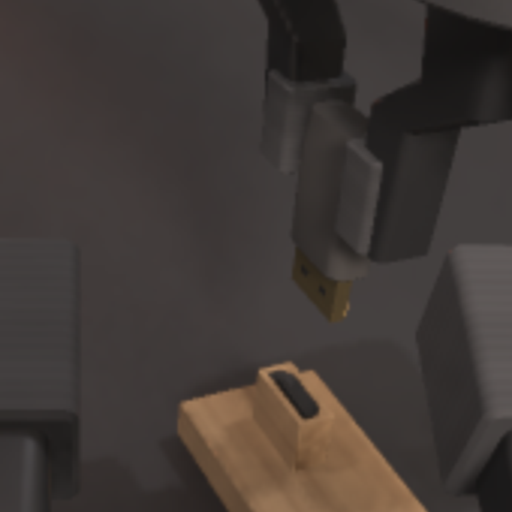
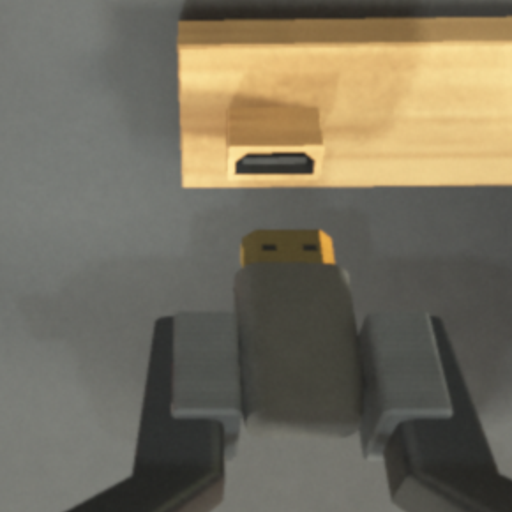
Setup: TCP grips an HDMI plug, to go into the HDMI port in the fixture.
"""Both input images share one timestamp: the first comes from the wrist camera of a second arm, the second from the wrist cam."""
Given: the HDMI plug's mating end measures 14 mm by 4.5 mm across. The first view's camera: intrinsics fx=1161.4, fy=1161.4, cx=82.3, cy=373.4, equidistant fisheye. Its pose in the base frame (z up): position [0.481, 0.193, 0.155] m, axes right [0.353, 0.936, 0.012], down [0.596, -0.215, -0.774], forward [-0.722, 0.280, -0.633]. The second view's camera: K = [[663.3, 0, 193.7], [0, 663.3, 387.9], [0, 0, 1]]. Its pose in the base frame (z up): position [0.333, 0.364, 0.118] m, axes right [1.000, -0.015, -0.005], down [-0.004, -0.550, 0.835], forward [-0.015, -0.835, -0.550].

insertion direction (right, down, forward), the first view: [-0.01, 0.77, 0.63]
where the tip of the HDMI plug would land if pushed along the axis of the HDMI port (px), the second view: (277, 154)
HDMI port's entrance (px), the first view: (295, 393)
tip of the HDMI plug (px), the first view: (321, 299)

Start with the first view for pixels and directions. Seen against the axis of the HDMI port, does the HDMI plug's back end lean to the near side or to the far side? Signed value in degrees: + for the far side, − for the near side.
+1
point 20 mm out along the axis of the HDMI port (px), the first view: (310, 304)
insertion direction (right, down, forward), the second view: [0.01, -0.84, 0.55]
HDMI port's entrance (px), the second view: (275, 163)
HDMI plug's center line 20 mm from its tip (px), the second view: (295, 338)
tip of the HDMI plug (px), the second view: (285, 239)
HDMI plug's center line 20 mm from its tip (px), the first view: (337, 198)
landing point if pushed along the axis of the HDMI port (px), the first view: (305, 391)
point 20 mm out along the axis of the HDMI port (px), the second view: (282, 244)

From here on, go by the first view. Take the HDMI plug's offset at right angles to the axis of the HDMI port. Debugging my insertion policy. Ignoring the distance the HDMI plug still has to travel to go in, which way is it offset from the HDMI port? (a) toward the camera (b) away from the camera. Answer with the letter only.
b

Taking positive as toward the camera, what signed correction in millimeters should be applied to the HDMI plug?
+0.9 mm
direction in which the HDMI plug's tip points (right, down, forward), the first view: [-0.02, 0.78, 0.63]
